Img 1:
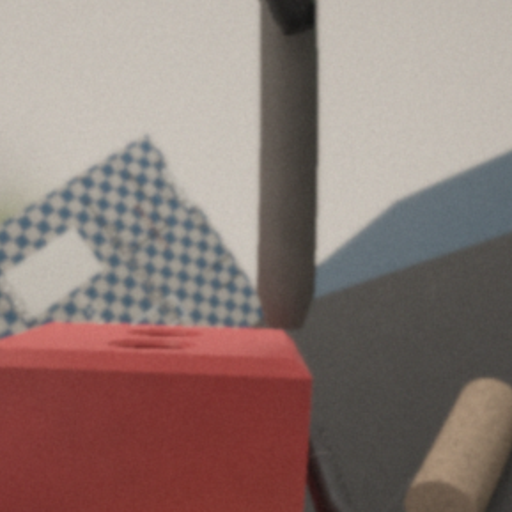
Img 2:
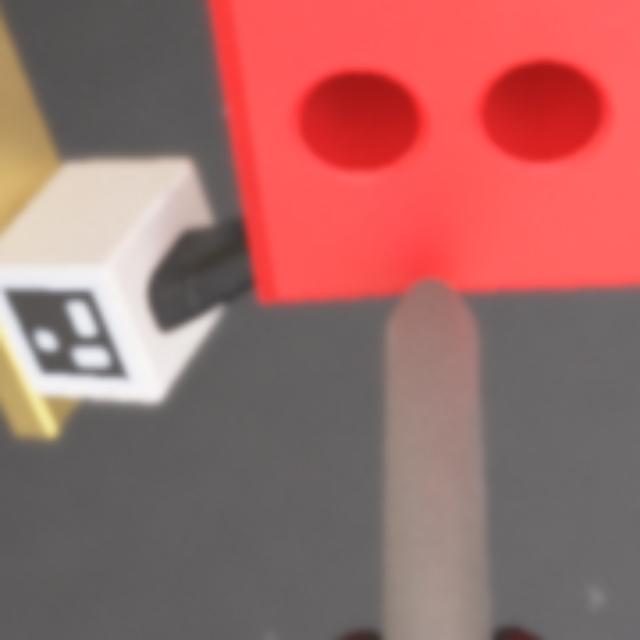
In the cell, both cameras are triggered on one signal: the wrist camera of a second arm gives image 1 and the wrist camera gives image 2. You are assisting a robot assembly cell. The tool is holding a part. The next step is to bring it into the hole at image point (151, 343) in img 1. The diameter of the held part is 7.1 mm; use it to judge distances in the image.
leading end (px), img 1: [284, 327]
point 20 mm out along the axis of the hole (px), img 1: [154, 170]
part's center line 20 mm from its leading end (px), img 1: [288, 160]
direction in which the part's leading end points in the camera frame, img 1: [-0.02, 0.98, 0.19]
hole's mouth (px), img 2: [359, 127]
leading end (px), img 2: [431, 298]
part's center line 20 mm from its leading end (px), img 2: [434, 475]
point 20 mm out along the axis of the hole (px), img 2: [351, 291]
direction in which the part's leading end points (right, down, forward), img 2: [-0.02, -0.77, 0.64]
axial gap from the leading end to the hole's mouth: 0.21 cm
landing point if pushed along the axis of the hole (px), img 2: [431, 282]
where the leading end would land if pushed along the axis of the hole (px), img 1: [283, 344]
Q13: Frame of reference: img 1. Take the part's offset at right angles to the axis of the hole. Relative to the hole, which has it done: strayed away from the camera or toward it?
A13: away
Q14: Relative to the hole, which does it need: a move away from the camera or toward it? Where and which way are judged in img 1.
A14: toward
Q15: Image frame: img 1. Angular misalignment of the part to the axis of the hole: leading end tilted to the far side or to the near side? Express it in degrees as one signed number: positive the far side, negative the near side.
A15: 0.0
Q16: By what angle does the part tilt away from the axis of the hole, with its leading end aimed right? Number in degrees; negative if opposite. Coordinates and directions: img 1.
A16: 0.0
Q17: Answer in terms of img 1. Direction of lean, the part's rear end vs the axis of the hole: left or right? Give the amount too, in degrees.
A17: 0.0°
